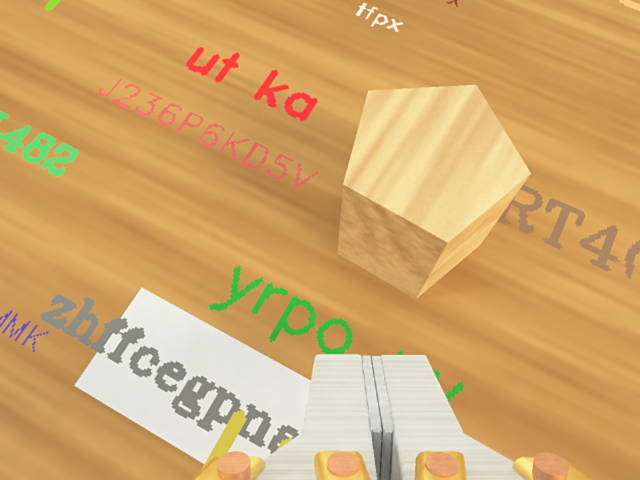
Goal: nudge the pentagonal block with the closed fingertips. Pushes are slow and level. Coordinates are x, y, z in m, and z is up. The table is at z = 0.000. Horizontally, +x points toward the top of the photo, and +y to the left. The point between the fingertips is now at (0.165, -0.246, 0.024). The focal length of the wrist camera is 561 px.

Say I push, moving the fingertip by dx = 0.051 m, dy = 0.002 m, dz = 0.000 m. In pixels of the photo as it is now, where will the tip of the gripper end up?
(353, 159)

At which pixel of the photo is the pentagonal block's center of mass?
(417, 195)

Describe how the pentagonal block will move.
It slides, and turns clockwise by about 35° (seen from above).
